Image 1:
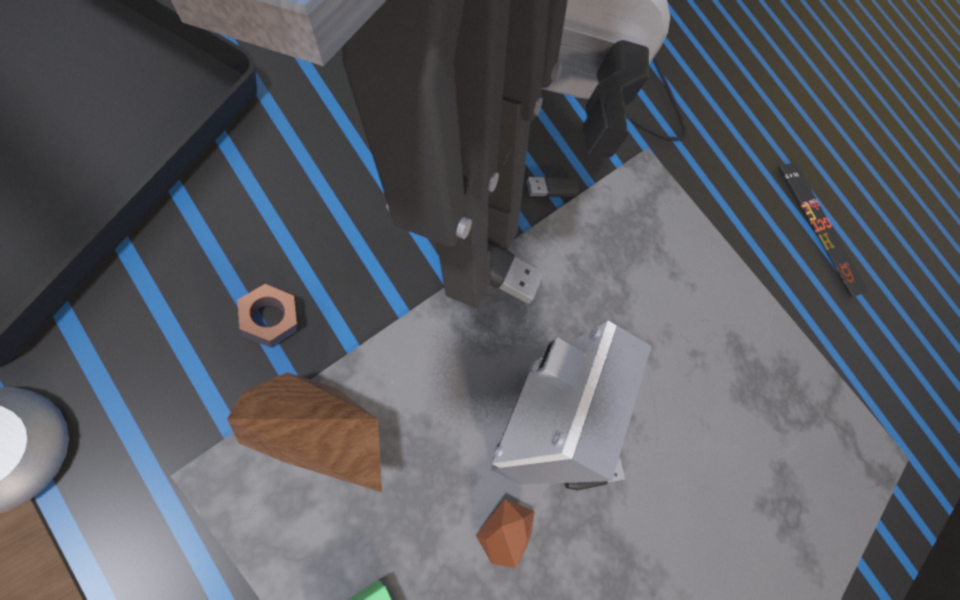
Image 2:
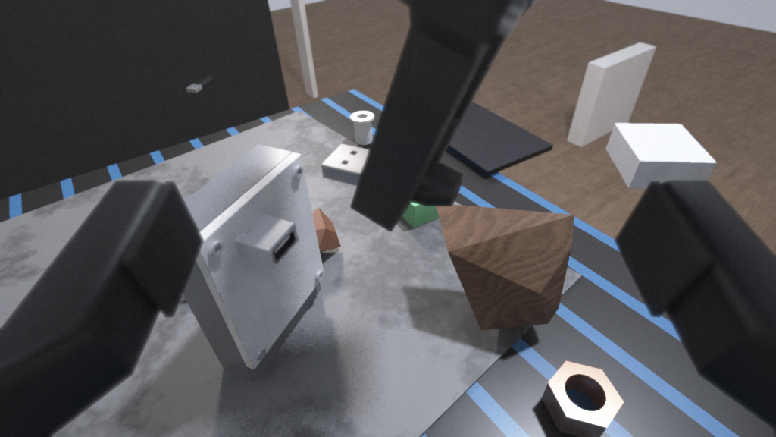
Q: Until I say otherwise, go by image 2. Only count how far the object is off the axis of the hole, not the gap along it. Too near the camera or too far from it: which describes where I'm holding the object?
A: Too near the camera.
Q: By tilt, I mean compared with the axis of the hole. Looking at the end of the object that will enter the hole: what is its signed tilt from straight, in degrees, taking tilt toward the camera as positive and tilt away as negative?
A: 2°
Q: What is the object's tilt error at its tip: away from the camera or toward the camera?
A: The tip is off by 2° toward the camera.
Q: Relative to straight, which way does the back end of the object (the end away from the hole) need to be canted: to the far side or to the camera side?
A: Camera side
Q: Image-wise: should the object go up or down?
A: Down
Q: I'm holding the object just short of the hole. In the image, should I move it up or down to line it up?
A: down
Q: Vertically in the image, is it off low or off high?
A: High
